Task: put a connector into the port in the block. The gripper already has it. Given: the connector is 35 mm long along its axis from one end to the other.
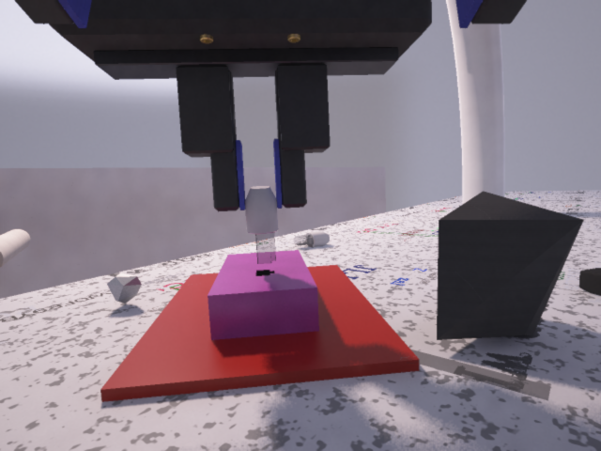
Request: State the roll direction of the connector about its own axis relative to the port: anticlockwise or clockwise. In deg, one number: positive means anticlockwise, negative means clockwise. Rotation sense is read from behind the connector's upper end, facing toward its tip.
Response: 0
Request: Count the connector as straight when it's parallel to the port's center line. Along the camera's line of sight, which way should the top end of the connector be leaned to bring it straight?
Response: Away from the camera
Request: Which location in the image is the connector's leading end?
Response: (264,260)
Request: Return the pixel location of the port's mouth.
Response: (263,272)
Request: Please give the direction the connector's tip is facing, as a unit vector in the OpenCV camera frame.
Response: [0.04, 0.98, 0.22]
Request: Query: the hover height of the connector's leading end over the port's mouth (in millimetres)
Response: 6.8 mm
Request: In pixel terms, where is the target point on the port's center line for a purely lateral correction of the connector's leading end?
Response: (262,259)
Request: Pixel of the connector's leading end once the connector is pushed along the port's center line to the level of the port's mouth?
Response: (265,273)
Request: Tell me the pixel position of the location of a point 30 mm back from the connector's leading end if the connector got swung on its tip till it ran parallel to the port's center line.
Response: (260,197)
